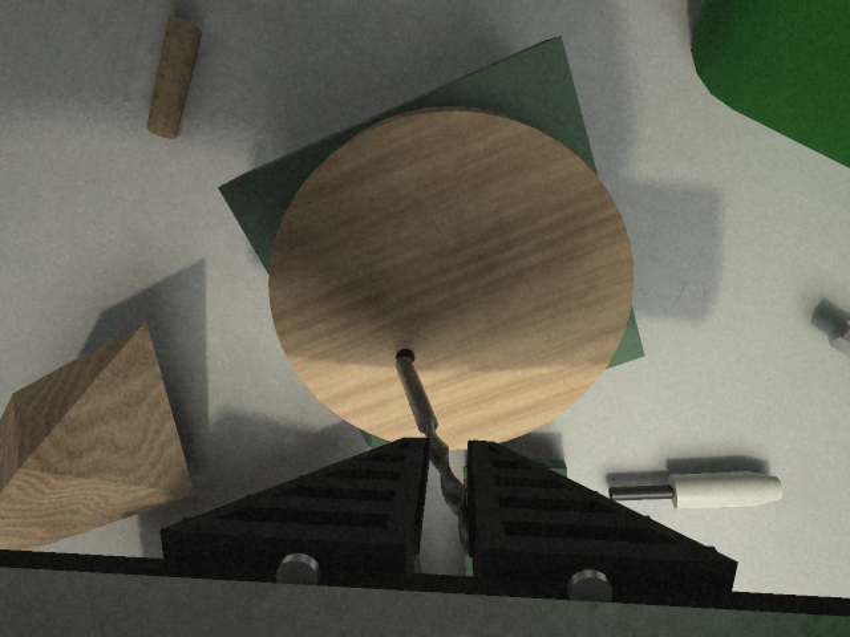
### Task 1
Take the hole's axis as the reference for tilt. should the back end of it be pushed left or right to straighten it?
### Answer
left

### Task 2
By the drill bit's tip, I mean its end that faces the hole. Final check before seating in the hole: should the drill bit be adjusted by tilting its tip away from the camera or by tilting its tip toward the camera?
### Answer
It should be adjusted by tilting its tip 2° away from the camera.
